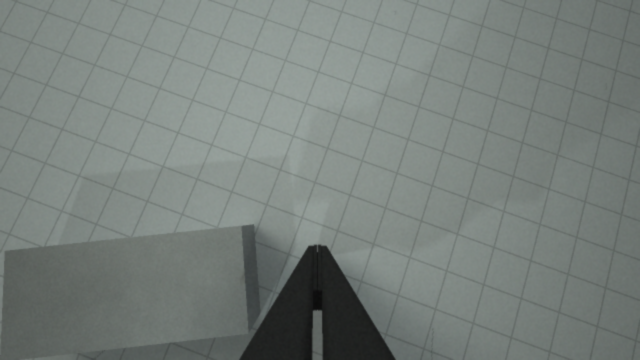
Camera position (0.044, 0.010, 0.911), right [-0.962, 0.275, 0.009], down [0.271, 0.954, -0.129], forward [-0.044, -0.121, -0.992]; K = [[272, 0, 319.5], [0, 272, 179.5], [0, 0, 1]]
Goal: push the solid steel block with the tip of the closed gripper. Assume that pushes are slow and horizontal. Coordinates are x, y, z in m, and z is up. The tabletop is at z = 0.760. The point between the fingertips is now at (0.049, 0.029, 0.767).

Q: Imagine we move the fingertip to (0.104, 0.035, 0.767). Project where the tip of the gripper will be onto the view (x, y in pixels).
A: (215, 295)

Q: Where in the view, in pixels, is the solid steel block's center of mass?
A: (142, 284)

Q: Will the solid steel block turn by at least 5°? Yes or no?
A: Yes
